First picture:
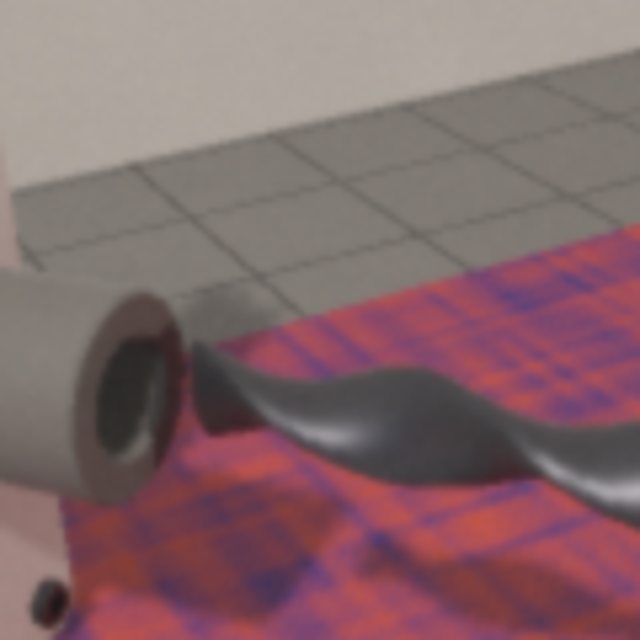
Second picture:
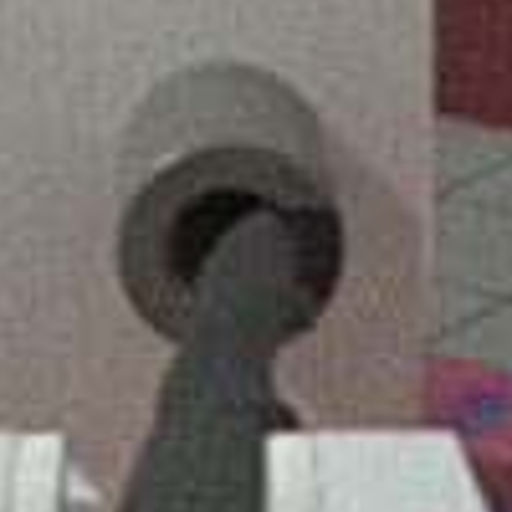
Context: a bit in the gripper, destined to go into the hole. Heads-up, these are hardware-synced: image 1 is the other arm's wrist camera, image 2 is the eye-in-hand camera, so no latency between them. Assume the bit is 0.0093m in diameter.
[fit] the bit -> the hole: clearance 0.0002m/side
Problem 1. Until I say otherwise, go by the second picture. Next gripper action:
Tilt the bit's rear end 6.0° right and 4.8° away from the camera, pivoting on its leading end. Move the bit 2.7 mm left. Then push it straight in.
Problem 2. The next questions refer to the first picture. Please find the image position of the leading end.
(206, 388)
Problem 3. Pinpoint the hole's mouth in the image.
(131, 398)
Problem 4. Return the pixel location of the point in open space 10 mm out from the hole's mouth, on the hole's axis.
(238, 419)
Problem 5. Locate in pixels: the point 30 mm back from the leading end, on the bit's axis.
(542, 450)
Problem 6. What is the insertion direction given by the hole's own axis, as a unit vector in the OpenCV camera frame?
[-0.88, -0.14, 0.45]
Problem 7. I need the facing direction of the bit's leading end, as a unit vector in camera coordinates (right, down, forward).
[-0.81, -0.13, 0.57]
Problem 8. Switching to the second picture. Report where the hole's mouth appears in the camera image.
(230, 251)
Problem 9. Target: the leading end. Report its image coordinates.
(266, 267)
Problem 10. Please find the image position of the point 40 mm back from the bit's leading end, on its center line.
(219, 450)
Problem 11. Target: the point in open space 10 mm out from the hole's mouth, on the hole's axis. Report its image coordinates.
(233, 296)
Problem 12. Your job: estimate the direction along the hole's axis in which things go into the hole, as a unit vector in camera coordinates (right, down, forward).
[0.00, -0.21, 0.98]
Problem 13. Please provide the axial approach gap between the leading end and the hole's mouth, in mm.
5.6 mm
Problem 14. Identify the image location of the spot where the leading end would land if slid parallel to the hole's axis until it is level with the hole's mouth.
(264, 243)
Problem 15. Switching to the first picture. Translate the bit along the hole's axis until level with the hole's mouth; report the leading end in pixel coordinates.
(147, 377)
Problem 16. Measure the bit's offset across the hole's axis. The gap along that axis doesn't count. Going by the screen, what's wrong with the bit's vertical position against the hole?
It's high
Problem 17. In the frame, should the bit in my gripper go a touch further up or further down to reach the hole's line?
down
